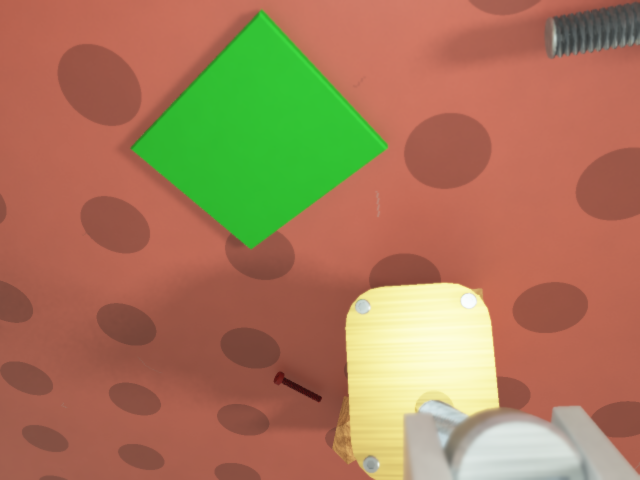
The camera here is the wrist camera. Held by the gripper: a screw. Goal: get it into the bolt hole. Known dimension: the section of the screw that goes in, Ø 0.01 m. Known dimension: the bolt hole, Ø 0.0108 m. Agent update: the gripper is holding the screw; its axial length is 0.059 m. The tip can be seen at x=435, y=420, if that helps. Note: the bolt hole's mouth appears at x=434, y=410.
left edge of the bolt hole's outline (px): x=415, y=410
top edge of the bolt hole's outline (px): x=434, y=390
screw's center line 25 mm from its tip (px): x=460, y=440
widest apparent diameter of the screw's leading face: 42 px
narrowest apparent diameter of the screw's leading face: 39 px
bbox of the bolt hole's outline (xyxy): [415, 390, 454, 430]
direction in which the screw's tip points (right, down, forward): [0.01, 0.17, 0.98]
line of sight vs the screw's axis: 13°
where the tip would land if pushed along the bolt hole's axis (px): x=437, y=410
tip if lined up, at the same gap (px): x=433, y=421

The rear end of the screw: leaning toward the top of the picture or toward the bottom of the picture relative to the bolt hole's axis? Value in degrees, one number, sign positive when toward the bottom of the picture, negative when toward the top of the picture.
1

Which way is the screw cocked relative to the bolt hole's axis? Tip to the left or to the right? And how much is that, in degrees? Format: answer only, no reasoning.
12° left

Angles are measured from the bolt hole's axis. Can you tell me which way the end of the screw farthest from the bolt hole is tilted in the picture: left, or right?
Right
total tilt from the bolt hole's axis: 12°
